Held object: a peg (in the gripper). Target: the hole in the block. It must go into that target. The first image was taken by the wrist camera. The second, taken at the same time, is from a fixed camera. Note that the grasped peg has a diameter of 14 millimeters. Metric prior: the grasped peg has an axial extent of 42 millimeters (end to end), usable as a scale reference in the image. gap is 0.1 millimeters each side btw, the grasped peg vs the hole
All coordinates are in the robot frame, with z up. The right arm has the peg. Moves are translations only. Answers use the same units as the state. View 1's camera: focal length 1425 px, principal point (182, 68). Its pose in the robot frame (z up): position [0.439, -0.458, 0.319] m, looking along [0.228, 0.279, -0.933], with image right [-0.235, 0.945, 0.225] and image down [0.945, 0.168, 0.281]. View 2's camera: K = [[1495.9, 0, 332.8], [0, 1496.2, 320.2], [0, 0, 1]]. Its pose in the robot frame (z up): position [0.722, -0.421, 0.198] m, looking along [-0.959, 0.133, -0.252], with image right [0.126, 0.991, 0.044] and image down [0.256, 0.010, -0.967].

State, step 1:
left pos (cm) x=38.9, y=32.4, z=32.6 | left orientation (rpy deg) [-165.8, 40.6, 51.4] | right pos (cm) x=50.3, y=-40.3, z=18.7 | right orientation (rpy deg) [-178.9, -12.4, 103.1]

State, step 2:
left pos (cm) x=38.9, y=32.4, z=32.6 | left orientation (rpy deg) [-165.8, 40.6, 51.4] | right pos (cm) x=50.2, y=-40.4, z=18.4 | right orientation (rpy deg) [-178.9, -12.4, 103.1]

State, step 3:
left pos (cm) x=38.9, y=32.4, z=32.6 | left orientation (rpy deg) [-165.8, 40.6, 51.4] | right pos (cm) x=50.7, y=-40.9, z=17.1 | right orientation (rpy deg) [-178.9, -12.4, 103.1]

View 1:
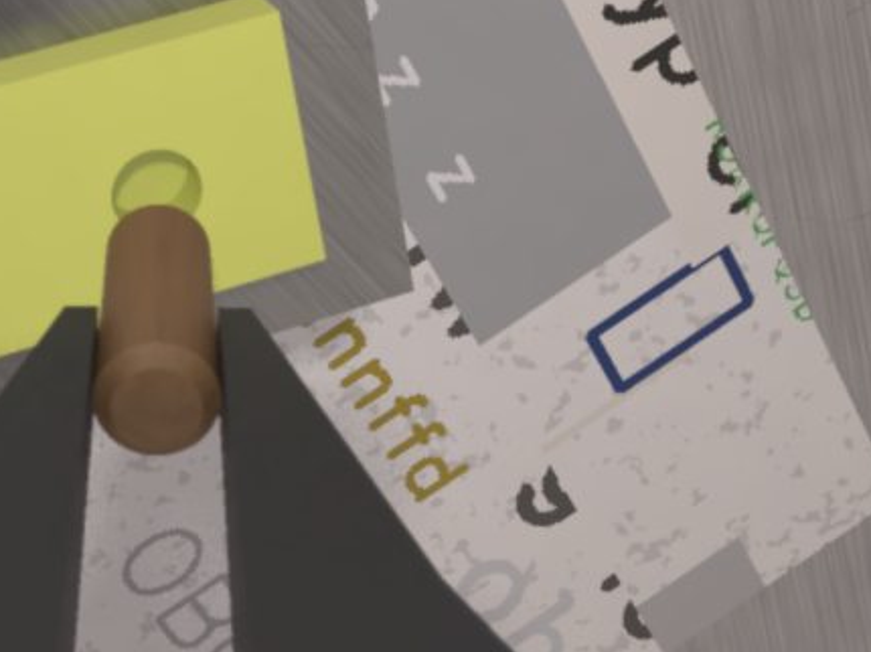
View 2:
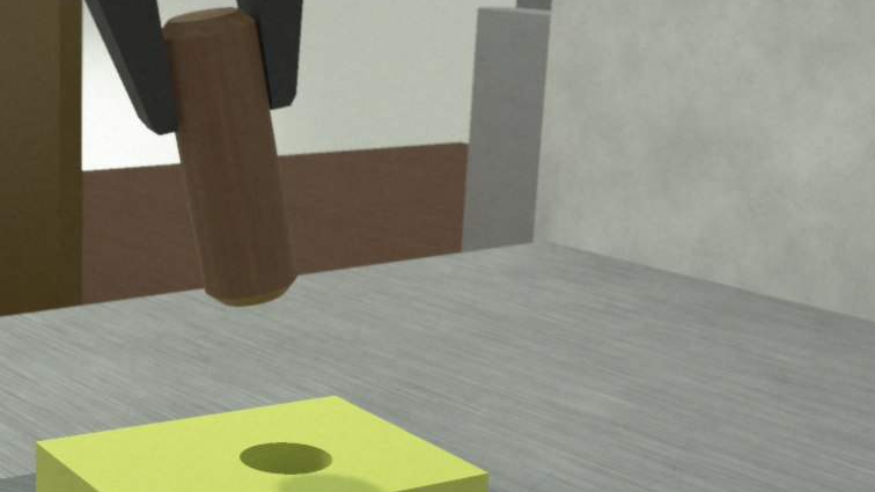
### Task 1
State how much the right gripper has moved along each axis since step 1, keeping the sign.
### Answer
x=0.4, y=-0.6, z=-1.6
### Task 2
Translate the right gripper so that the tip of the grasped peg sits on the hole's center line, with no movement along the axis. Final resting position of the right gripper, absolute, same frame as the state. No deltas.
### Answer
x=50.8, y=-40.3, z=17.1
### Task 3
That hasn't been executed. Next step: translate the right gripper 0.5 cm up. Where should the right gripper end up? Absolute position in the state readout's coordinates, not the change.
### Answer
x=50.7, y=-40.9, z=17.6
